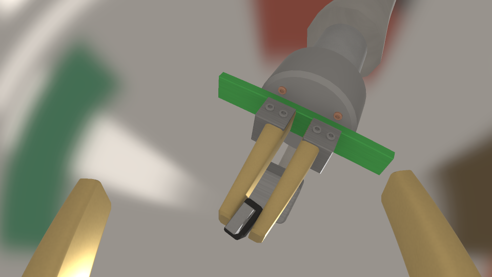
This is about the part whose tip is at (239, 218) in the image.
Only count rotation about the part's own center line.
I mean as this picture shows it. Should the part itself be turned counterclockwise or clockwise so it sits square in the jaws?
Counterclockwise

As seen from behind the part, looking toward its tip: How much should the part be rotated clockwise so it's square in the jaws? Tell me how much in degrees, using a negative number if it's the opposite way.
8.2

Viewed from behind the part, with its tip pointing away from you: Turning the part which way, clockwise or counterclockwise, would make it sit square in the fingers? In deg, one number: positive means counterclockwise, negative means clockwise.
-8.2
